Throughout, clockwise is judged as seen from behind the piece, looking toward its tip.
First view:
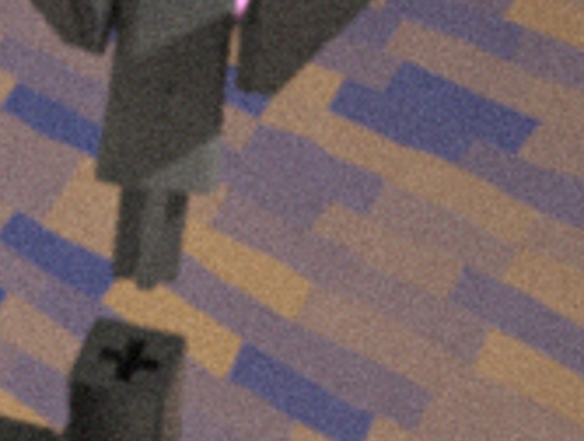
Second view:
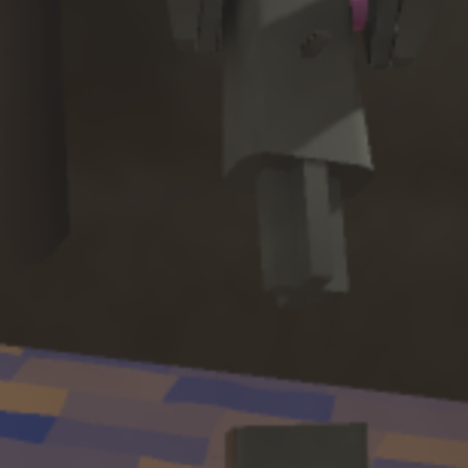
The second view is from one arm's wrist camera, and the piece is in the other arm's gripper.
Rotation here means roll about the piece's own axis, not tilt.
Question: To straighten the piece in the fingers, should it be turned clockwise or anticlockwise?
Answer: clockwise
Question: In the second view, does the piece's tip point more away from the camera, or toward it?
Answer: toward
